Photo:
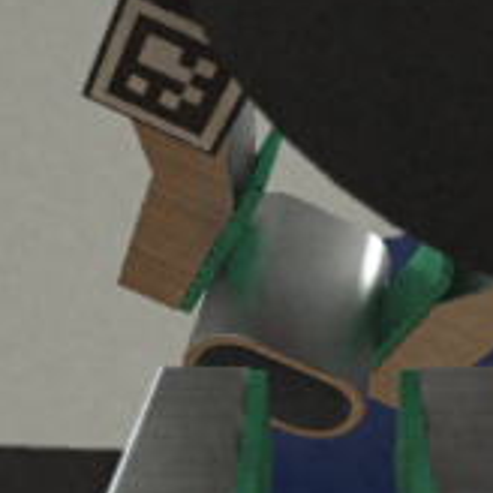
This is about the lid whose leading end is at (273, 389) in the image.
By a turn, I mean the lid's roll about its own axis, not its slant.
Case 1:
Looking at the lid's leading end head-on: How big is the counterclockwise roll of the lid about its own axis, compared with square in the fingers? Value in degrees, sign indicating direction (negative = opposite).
0

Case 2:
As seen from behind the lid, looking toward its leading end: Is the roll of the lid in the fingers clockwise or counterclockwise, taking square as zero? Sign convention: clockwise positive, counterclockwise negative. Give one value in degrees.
0

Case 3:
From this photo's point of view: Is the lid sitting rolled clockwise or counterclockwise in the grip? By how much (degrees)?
0°
